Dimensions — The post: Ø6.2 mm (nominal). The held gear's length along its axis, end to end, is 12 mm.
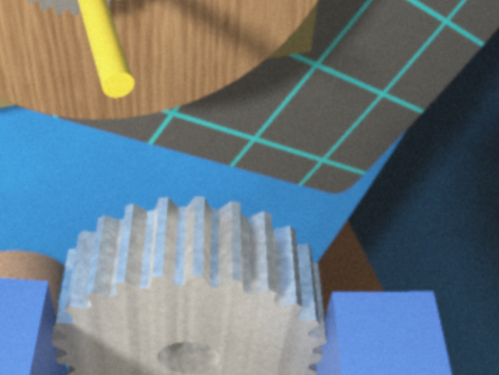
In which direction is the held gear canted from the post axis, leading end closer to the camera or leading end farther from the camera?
Farther

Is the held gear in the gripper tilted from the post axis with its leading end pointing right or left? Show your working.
Leading end at [191, 284]
10 mm back along its center line: [189, 345]
If it were straight, that would be at [211, 345]
The difference has a component of 21.5 px left
At about 7.65 px/mm, that's 21.5 / 7.65 = 2.8 mm
Its rear end leans asin(2.8 / 10) = 16° that way, so its leading end points right
Final answer: Right

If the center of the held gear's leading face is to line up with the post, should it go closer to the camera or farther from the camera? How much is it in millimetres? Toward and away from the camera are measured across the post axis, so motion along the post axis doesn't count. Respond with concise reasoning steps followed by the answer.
Leading end at [191, 284], post at [118, 85]
Gap along the axis ≈ 50.3 mm
Pushed straight on, it lands at [118, 61]
Its miss has a component of 23.0 px closer to the camera
Scale that way ≈ 3.99 px/mm
Offset = 23.0 / 3.99 = 5.8 mm
Final answer: 5.8 mm farther

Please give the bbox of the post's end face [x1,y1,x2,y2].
[102, 72, 133, 97]

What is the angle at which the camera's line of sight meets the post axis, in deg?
42

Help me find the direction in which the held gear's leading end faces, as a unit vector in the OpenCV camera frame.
[0.05, -0.63, 0.77]

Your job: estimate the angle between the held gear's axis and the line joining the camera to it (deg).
53
